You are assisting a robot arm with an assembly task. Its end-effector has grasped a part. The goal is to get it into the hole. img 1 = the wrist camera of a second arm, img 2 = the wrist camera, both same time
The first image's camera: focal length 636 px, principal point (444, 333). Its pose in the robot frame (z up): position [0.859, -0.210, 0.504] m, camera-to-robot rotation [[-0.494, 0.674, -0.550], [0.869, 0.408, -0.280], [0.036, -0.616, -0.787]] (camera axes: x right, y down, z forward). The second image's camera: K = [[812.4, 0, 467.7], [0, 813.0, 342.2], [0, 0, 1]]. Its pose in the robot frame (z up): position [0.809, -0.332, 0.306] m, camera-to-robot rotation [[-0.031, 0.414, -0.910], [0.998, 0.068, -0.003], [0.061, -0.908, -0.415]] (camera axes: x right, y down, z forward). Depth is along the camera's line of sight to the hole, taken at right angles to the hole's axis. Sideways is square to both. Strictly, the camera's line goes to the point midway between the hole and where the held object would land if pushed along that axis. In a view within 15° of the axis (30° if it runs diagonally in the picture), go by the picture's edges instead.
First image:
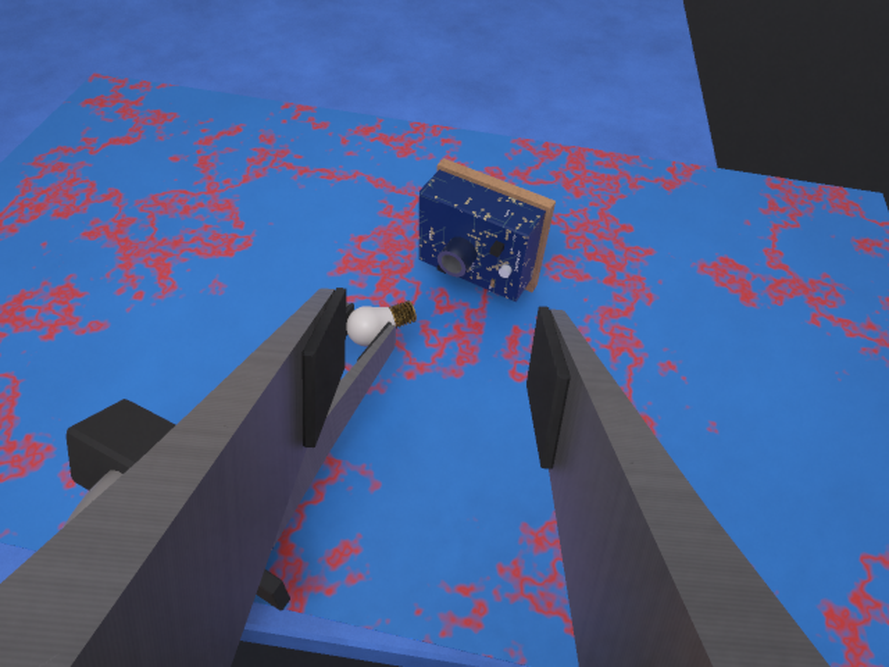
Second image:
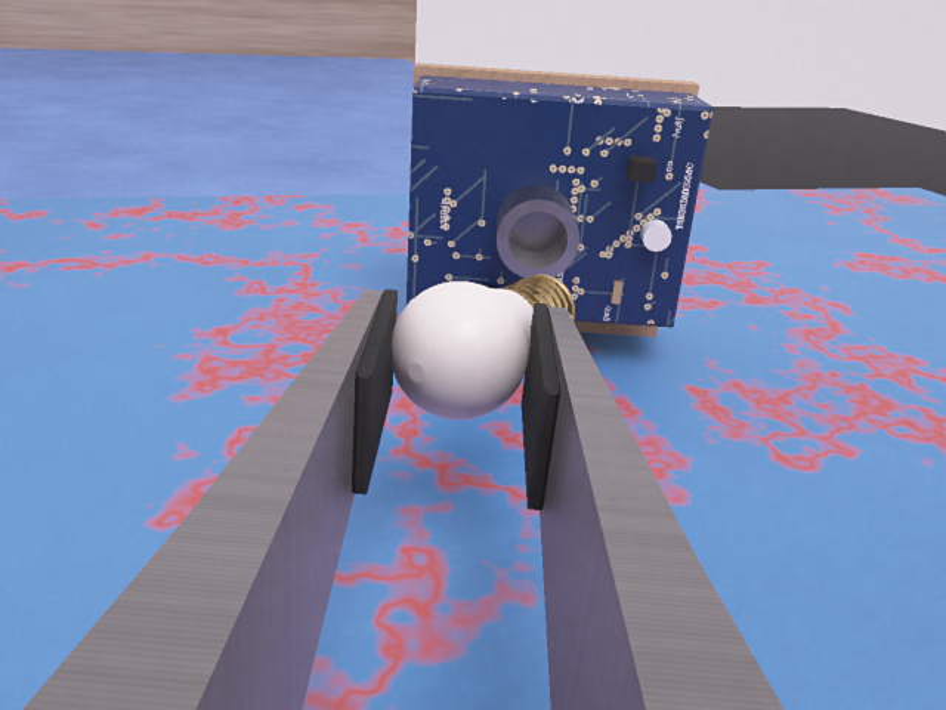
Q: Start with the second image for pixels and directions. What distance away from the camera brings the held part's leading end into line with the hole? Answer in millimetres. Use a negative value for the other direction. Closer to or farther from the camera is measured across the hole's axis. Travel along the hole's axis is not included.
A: +0.9
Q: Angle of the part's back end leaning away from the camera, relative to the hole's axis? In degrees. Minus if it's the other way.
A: -10
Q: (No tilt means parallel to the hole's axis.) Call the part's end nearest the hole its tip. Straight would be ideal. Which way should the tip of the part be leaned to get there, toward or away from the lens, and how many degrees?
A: Toward the lens, 10°
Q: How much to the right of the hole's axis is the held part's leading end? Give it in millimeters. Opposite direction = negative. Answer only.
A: -0.4
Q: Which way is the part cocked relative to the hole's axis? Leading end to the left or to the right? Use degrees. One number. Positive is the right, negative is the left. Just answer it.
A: +32
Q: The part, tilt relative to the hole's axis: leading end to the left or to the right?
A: Right
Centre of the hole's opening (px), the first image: (451, 264)
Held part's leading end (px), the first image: (412, 310)
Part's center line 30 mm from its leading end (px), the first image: (357, 329)
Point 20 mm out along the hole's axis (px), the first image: (433, 287)
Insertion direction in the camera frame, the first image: [0.49, -0.67, 0.55]
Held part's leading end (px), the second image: (546, 306)
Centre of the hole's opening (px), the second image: (538, 240)
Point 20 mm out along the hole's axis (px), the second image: (542, 271)
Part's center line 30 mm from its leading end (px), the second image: (437, 361)
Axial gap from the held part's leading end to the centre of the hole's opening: 40.1 mm
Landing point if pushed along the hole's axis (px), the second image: (535, 236)
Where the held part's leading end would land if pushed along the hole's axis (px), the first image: (450, 262)
